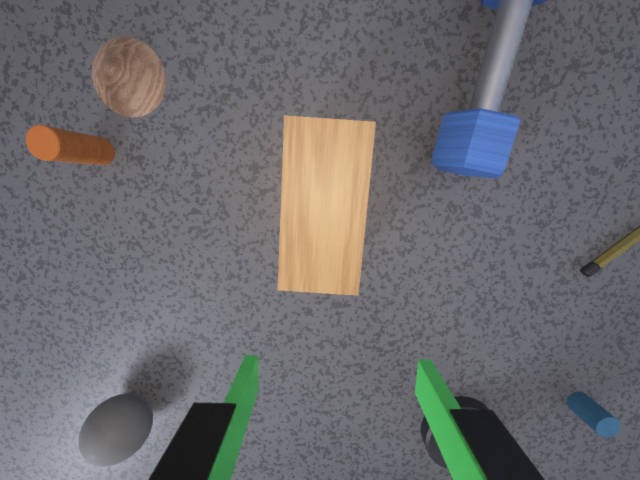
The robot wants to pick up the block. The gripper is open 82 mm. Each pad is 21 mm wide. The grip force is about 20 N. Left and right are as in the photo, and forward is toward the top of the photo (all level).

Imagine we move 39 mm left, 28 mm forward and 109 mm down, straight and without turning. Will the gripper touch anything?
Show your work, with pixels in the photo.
Path of the gripper's tip: [337, 374] to [287, 263]
Height above the table: 164 mm to 54 mm
After 79 mm, a finger hits the block at [354, 277].
Answer: Yes.
